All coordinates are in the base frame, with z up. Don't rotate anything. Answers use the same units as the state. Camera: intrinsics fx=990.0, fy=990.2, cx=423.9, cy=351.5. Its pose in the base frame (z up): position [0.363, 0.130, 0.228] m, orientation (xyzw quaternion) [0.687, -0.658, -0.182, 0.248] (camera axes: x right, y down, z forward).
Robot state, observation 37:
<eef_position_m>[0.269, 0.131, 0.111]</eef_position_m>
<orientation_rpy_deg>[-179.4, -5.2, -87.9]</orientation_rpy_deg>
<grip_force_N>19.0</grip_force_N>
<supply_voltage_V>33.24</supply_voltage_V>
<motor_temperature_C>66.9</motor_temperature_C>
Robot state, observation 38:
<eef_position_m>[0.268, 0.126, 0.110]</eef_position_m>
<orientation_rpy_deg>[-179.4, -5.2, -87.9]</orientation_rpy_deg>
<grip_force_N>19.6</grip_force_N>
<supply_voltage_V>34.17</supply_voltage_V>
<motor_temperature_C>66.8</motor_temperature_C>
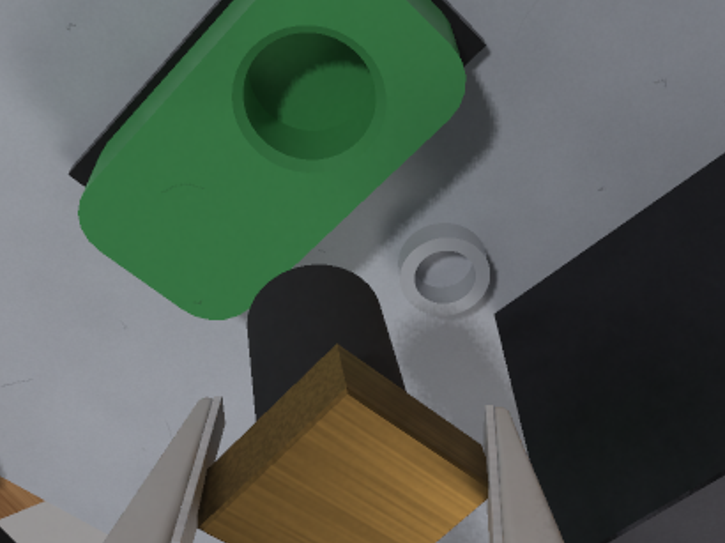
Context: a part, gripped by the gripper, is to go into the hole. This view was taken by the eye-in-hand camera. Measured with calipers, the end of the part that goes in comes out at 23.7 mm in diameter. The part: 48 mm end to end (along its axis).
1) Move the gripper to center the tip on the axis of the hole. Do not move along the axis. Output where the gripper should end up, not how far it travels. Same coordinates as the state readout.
[0.291, 0.128, 0.110]
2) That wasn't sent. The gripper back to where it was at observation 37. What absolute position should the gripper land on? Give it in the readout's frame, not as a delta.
[0.269, 0.131, 0.111]
